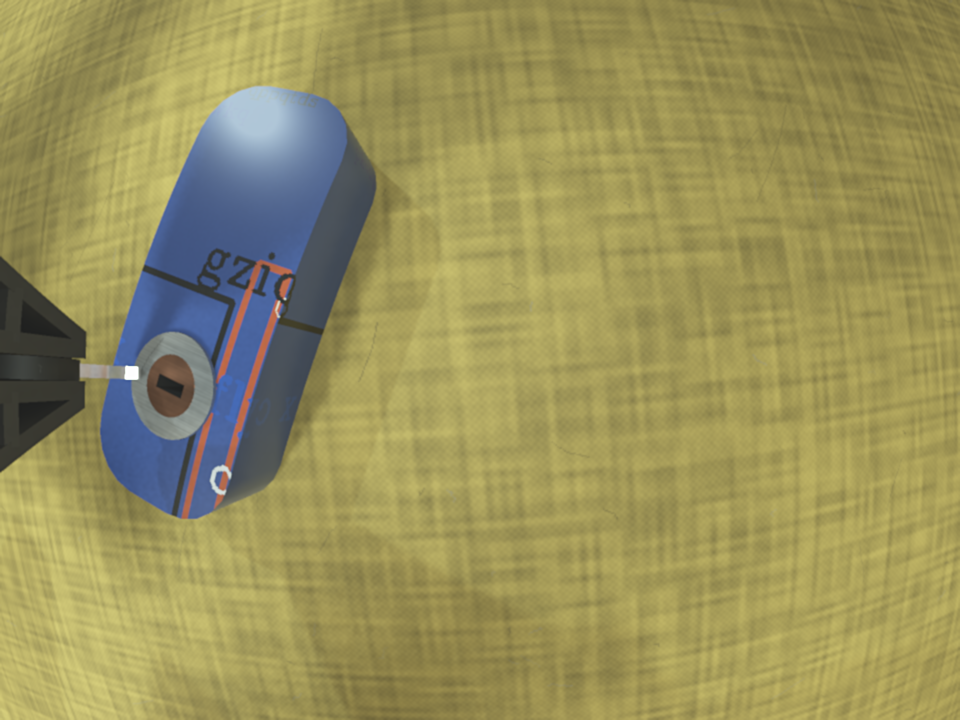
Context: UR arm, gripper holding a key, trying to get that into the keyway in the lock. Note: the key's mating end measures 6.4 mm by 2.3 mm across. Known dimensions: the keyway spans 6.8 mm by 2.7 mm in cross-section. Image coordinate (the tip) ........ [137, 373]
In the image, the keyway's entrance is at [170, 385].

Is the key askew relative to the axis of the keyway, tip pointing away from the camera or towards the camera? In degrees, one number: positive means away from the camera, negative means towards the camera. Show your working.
If it were straight, the key would be seen about 40° from end-on
It's seen about 43° from end-on
Its back end leans 43 - 40 = 3° away from the camera, so its tip points towards the camera
Final answer: -3
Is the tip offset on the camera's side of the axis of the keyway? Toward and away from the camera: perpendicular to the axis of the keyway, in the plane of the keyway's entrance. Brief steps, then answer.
Tip at [137, 373], keyway at [170, 385]
Gap along the axis ≈ 0.2 mm
Pushed straight in, it lands at [137, 373]
Its miss has a component of 32.4 px away from the camera
Scale that way ≈ 3.7 px/mm
Offset = 32.4 / 3.7 = 8.8 mm
Final answer: No
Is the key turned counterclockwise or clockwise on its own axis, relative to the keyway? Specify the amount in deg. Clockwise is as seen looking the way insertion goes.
19° counterclockwise
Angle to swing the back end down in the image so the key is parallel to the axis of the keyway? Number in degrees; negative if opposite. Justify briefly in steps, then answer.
Tip at [137, 373]
30 mm back along its center line: [22, 367]
If it were straight, that would be at [26, 369]
The difference has a component of 1.4 px up in the image
At about 6.42 px/mm, that's 1.4 / 6.42 = 0.2 mm
Its back end leans asin(0.2 / 30) = 0° that way
Final answer: 0
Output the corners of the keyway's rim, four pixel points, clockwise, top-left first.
[159, 373], [184, 385], [180, 398], [156, 386]
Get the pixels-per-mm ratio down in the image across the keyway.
5.1
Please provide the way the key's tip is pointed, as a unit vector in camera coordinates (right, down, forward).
[0.08, 0.05, 1.00]
